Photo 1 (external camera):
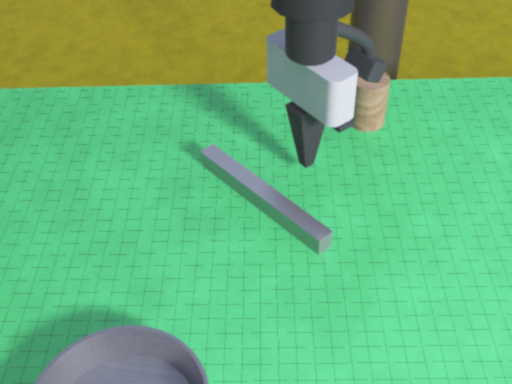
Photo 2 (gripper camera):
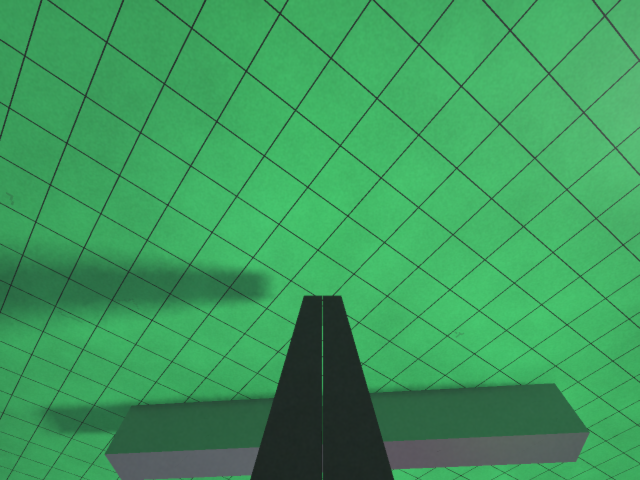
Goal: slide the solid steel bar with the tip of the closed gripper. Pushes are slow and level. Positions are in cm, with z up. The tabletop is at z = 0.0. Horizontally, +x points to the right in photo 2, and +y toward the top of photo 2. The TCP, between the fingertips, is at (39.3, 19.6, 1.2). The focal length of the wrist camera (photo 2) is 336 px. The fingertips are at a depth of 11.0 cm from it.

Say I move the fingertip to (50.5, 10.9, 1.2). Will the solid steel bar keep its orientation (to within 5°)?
No
